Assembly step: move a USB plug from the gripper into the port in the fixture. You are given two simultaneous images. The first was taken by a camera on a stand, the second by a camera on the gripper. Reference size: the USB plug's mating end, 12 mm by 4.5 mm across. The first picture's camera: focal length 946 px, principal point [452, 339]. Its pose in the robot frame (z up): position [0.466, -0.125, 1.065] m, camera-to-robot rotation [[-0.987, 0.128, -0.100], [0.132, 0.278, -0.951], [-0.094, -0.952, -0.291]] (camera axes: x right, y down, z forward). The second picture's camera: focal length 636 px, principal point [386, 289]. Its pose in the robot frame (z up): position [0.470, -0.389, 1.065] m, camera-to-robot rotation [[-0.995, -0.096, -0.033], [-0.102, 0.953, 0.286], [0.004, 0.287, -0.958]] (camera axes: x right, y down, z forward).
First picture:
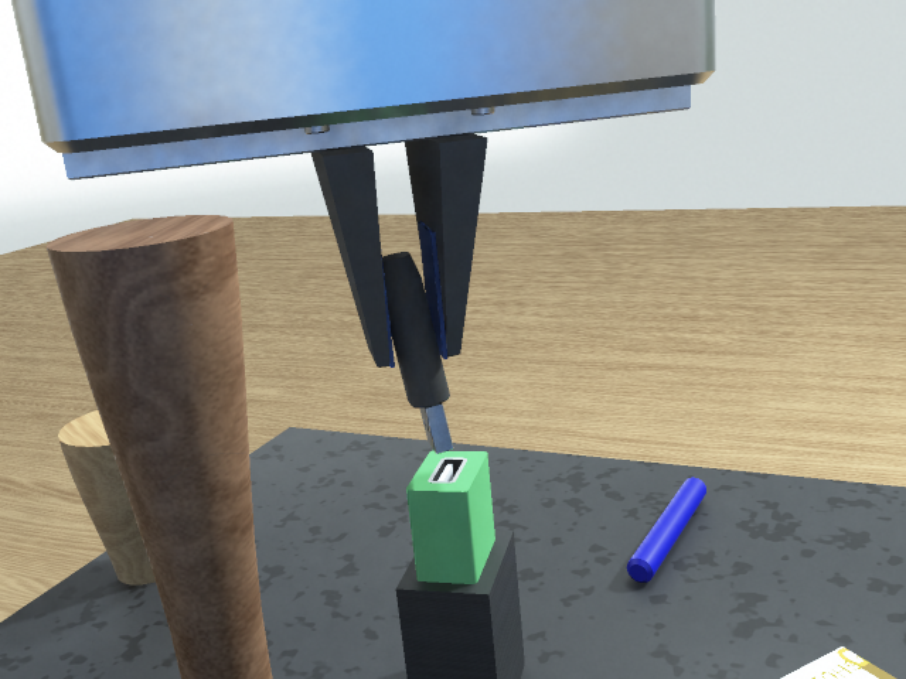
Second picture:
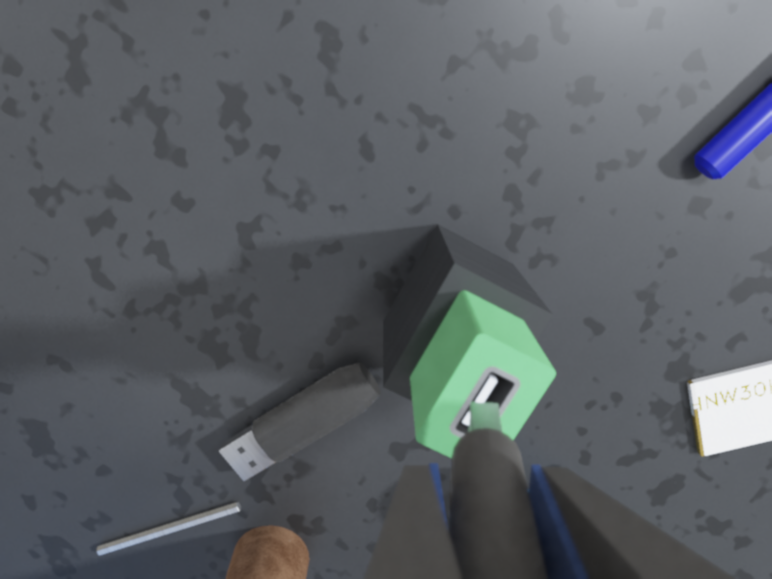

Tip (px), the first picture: [440, 444]
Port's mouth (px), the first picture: [448, 470]
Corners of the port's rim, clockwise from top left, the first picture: [444, 459], [463, 459], [451, 481], [431, 481]
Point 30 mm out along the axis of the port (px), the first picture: [436, 356]
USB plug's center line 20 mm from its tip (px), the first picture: [421, 368]
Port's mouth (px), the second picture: [484, 406]
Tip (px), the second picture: [482, 436]
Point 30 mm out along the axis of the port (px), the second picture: [520, 515]
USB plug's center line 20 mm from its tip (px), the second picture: [487, 501]
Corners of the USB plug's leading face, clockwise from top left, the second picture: [470, 401], [498, 402], [494, 472], [466, 470]
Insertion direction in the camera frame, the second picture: [0.00, -0.29, 0.96]
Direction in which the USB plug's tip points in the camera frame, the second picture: [0.11, -0.20, 0.97]
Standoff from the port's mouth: 7.7 mm
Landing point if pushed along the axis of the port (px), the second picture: [475, 414]
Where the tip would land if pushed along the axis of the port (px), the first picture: [443, 473]
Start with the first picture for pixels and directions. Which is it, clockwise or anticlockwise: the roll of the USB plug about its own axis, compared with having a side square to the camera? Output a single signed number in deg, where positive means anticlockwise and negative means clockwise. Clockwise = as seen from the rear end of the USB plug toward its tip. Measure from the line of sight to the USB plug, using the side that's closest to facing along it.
6
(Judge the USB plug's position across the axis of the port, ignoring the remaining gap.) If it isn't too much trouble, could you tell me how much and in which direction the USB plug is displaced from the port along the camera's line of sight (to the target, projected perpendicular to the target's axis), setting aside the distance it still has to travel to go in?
1.8 mm toward the camera
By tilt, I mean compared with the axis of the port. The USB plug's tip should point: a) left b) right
a
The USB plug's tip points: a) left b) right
b
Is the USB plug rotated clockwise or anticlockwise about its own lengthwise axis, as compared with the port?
Anticlockwise
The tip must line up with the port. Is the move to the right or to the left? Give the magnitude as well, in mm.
Right, 1.2 mm
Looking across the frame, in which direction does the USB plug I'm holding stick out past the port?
To the left.
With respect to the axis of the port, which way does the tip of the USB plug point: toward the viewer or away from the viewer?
Toward
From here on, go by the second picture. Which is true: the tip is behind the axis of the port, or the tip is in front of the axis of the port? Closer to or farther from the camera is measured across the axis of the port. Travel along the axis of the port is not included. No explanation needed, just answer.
Behind
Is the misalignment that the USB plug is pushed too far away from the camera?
Yes
